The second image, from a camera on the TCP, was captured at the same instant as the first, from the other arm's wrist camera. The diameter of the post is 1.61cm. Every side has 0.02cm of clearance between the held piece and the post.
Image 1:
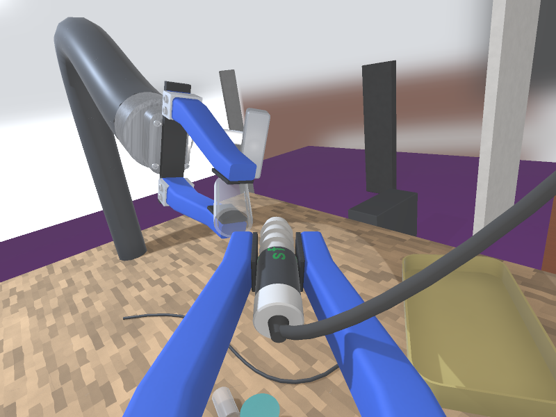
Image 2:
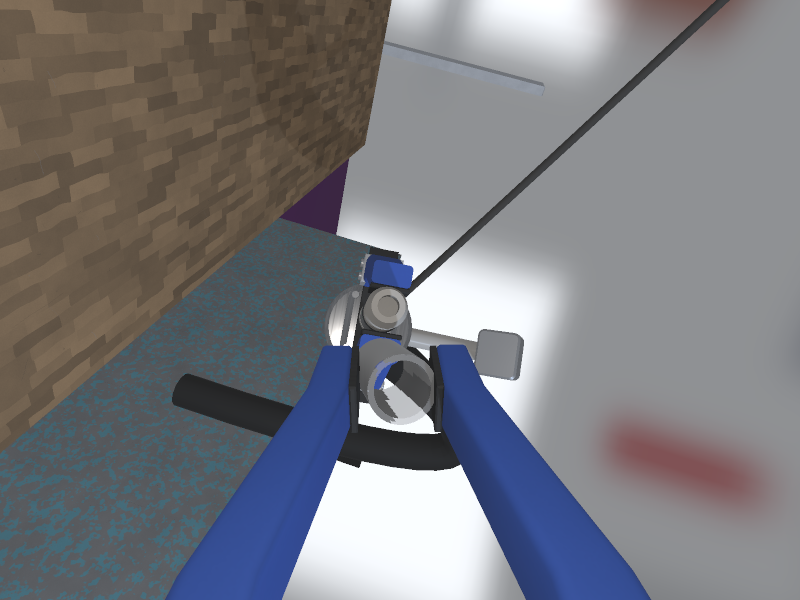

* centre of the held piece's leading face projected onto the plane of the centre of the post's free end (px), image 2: (380, 366)

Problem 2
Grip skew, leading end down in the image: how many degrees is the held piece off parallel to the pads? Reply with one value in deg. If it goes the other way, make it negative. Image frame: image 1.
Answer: +10
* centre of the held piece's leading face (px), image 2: (380, 366)

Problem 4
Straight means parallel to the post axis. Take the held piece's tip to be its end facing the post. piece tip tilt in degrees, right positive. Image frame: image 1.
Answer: 9
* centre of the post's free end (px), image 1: (276, 227)
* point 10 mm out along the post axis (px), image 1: (276, 217)
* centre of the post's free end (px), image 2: (388, 305)
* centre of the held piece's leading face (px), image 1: (233, 223)
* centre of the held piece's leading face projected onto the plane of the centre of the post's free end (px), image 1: (233, 225)
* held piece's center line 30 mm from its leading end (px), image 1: (231, 191)

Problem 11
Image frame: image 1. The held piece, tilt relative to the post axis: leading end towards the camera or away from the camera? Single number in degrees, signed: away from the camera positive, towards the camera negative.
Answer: +7

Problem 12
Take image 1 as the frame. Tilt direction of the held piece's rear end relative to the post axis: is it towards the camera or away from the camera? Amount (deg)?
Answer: towards, 7 degrees
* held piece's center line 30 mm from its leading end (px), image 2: (399, 386)

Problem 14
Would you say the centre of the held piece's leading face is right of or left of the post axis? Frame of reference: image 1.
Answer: left

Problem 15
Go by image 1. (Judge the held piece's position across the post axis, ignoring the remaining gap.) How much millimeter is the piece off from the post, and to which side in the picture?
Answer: 22 mm to the left
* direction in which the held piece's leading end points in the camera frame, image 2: [-0.19, -0.04, 0.98]
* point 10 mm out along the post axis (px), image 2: (391, 303)
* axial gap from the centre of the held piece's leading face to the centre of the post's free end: 3 mm

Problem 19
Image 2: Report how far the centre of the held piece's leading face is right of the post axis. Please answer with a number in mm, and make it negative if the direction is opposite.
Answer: -3

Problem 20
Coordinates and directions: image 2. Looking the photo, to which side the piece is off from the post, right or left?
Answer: Left
